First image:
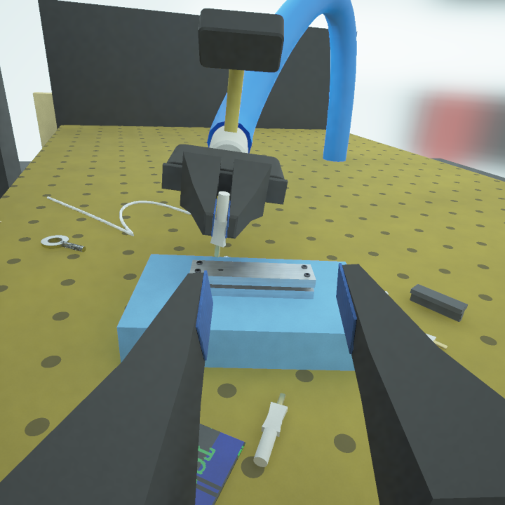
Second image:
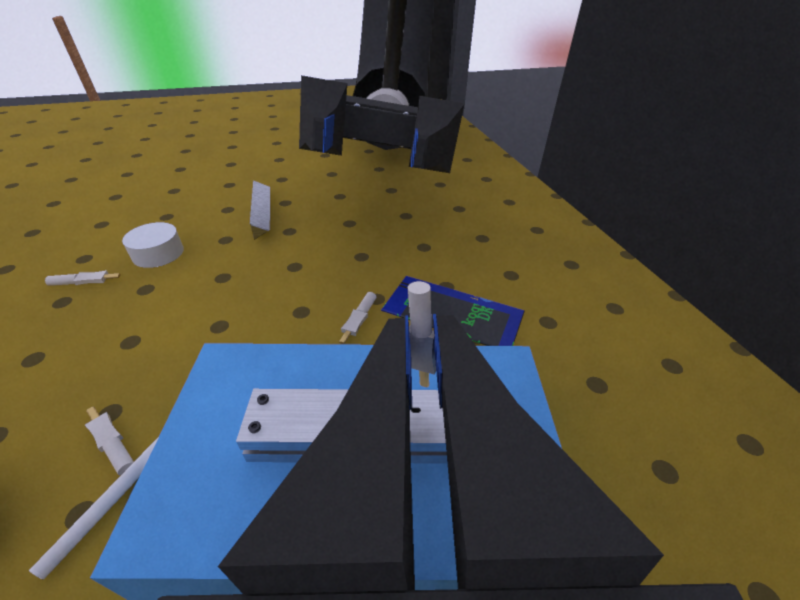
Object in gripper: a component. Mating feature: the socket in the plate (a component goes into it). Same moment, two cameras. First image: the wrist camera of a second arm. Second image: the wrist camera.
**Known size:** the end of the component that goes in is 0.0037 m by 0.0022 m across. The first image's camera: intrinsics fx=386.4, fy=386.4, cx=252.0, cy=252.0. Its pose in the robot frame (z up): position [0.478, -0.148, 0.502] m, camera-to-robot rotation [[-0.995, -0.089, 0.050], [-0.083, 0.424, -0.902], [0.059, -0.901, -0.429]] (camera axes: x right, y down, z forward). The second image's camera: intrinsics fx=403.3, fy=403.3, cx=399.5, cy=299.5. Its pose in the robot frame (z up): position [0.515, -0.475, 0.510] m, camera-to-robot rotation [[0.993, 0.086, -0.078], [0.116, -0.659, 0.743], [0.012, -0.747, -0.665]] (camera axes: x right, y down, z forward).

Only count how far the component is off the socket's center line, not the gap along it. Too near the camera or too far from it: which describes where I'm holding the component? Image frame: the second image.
Too far from it.
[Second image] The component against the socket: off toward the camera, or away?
away
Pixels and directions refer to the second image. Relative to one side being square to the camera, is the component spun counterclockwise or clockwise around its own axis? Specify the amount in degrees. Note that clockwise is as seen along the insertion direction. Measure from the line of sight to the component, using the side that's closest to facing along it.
Hard to tell from this view: probably between 47° clockwise and 18° clockwise. I'd look again from closer, or from another side.
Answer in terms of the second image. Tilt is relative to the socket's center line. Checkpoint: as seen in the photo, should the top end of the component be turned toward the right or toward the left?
right
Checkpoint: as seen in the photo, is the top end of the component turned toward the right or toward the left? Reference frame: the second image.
left
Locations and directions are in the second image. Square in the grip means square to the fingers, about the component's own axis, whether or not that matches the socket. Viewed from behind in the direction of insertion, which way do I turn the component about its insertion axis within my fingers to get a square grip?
Anticlockwise
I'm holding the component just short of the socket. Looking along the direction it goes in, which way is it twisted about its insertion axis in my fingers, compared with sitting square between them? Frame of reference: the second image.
Clockwise
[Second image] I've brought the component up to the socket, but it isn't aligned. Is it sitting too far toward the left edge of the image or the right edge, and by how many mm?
The right edge, 2.6 mm
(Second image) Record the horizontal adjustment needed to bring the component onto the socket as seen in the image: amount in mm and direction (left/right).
2.6 mm left
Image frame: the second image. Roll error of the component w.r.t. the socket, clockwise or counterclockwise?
Clockwise
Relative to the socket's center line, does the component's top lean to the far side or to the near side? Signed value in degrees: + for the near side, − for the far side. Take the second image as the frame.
-3
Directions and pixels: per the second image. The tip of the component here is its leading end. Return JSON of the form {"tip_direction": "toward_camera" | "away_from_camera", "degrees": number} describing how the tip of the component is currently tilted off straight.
{"tip_direction": "toward_camera", "degrees": 3}
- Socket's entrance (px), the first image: (220, 269)
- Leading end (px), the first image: (216, 256)
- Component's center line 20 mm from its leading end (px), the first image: (219, 230)
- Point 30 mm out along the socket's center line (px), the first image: (221, 230)
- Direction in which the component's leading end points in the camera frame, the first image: [-0.15, 0.86, 0.48]
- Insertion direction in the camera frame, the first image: [-0.06, 0.90, 0.43]
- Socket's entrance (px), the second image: (415, 410)
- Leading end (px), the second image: (424, 384)
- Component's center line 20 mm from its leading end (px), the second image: (422, 346)
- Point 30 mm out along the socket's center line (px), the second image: (419, 360)
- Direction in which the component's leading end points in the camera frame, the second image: [0.08, 0.79, 0.61]
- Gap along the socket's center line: 12.1 mm
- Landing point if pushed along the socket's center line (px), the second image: (422, 403)
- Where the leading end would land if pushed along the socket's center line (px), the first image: (216, 271)
